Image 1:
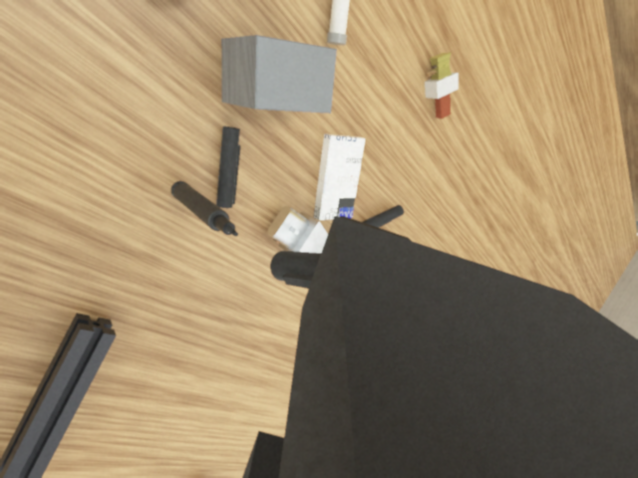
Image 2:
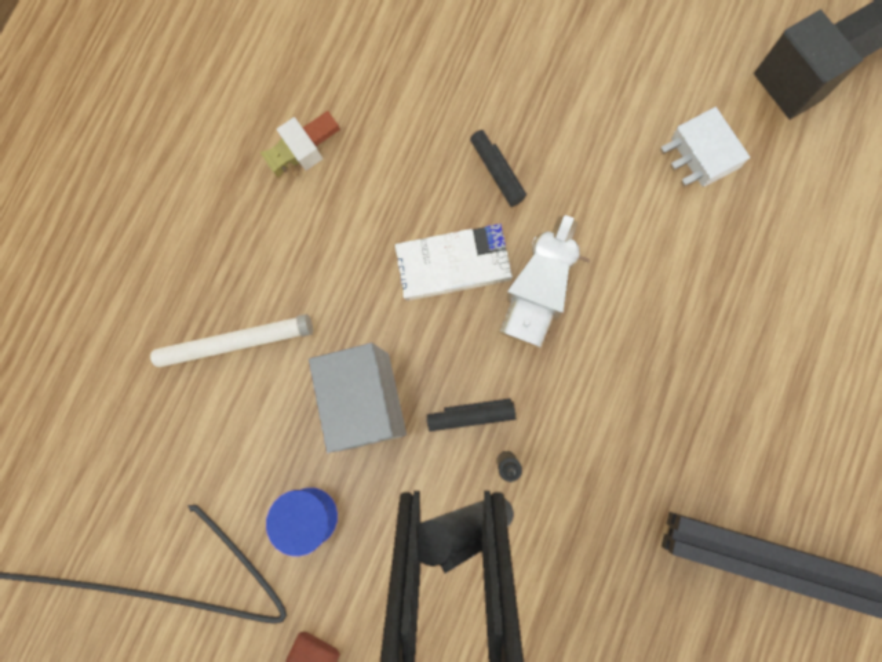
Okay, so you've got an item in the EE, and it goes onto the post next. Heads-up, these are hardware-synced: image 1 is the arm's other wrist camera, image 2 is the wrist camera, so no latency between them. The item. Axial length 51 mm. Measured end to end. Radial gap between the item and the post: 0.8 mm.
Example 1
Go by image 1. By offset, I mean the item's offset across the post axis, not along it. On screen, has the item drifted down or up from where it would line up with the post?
Up
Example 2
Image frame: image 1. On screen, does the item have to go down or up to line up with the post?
Down
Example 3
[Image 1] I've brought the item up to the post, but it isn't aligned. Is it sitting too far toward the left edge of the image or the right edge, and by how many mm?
The left edge, 5 mm
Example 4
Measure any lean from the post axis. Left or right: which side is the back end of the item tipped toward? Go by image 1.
Right
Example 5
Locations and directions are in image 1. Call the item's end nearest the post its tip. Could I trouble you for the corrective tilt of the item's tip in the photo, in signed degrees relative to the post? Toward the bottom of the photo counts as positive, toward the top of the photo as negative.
-18°
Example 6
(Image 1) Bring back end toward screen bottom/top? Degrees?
Toward screen bottom, 18°
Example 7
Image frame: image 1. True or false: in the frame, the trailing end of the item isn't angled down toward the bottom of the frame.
True
